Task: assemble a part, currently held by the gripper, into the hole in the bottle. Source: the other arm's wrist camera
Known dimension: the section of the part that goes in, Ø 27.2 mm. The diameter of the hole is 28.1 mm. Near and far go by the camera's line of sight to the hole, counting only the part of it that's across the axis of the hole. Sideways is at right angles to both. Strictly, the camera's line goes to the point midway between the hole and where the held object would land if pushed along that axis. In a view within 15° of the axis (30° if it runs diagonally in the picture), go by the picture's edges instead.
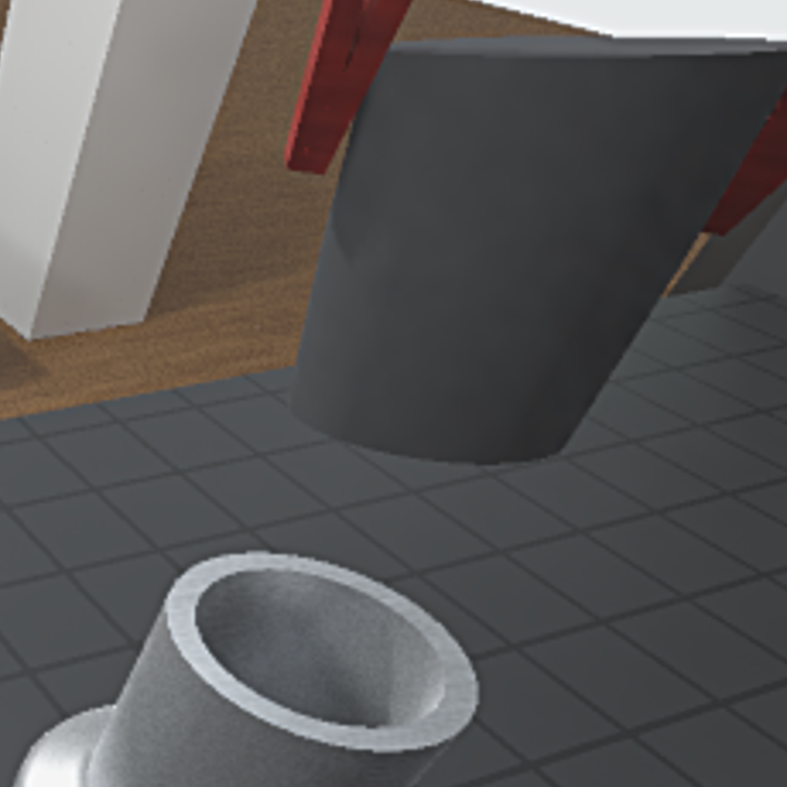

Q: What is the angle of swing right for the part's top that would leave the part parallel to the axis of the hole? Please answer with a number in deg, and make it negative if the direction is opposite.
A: +8.9
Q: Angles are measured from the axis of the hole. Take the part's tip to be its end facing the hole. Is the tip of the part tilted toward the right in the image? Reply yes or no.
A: yes
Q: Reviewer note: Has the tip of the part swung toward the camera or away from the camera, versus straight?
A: The tip has swung 6.2° toward the camera.
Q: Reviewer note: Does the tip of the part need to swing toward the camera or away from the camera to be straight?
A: The tip needs to swing 6.2° away from the camera.
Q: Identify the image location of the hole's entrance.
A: (316, 641)
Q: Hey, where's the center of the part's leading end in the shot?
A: (420, 417)
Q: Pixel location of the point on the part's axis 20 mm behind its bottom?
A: (507, 202)
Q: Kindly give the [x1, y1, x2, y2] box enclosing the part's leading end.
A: [287, 379, 566, 464]
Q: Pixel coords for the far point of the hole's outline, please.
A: (350, 586)
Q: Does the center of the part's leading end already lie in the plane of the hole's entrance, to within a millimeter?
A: no
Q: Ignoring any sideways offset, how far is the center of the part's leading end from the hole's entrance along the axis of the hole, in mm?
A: 28.8 mm
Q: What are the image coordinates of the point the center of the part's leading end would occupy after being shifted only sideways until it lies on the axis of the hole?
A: (451, 433)
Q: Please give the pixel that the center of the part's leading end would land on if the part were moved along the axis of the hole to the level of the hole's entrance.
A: (292, 625)
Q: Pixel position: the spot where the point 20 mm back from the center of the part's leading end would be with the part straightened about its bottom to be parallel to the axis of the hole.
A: (545, 214)
